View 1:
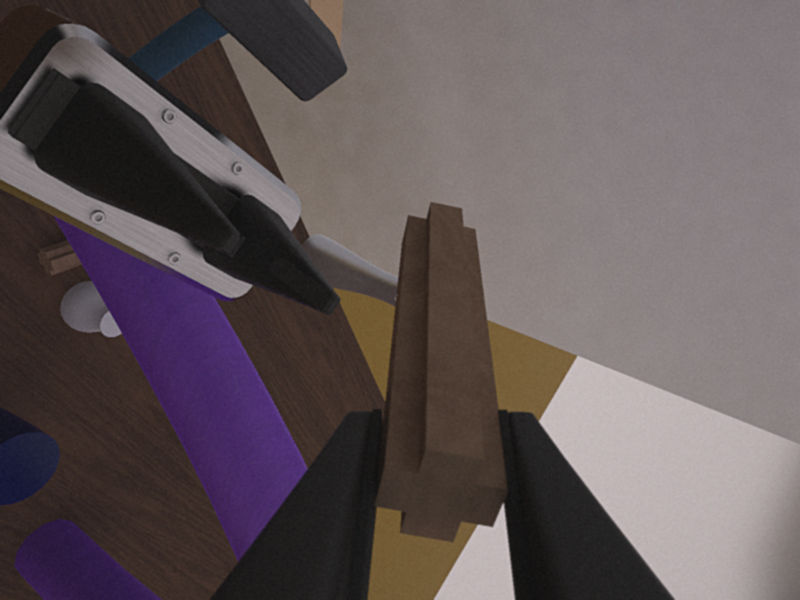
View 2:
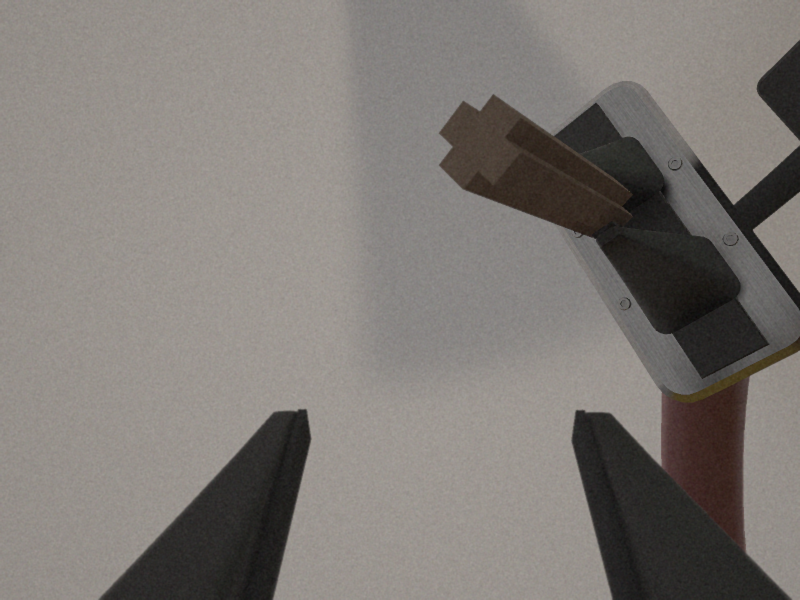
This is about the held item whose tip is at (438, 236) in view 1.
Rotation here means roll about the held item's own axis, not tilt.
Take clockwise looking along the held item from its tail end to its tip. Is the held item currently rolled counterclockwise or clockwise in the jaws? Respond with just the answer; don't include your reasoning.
clockwise
